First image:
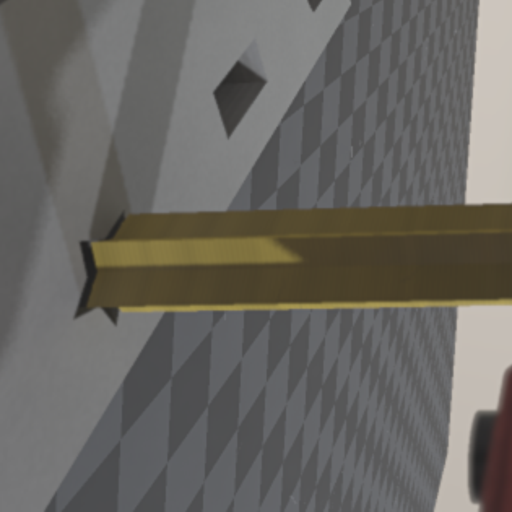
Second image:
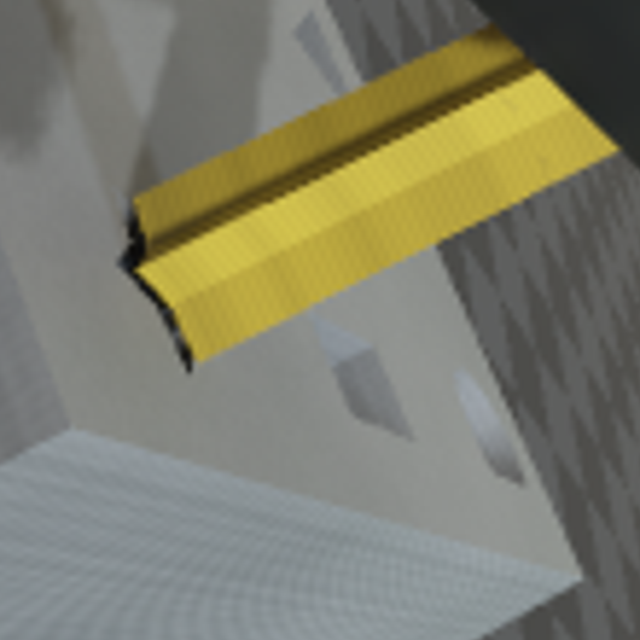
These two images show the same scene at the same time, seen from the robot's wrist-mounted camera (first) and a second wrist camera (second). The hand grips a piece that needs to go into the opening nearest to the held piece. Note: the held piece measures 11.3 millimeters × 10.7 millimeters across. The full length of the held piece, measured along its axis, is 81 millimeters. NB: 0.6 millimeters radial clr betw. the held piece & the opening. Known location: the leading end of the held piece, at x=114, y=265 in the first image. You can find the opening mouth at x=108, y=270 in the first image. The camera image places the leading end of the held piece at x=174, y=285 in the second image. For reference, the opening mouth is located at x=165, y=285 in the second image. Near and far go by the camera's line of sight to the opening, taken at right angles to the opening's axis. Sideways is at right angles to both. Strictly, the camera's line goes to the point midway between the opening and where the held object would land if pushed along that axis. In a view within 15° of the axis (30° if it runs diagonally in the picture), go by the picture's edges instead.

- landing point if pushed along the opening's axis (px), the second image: x=170, y=287

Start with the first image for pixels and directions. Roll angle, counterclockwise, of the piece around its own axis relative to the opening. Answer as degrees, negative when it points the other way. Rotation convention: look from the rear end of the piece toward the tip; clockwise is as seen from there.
2
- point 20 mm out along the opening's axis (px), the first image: x=271, y=263

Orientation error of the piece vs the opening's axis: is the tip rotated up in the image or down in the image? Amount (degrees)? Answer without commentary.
up, 1 degree

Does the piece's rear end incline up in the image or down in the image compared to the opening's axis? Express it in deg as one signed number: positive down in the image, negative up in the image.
1
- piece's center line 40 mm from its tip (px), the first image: x=443, y=258
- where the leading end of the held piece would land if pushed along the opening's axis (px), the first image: x=112, y=265
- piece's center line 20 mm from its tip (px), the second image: x=485, y=131
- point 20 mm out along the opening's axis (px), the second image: x=477, y=126

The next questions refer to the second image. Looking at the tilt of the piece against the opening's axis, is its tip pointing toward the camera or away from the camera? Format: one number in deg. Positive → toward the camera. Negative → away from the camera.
-1
